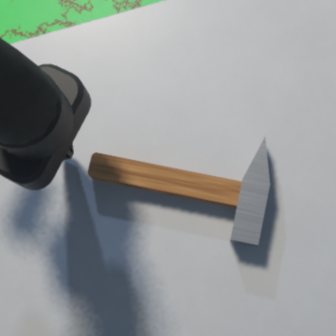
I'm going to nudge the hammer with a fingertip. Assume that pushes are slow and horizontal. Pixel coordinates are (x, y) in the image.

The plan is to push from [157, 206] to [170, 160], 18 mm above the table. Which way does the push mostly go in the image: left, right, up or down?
up

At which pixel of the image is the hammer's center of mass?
[244, 199]

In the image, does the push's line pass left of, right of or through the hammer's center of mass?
Left of it

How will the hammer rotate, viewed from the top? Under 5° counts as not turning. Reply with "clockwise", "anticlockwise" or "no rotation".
clockwise
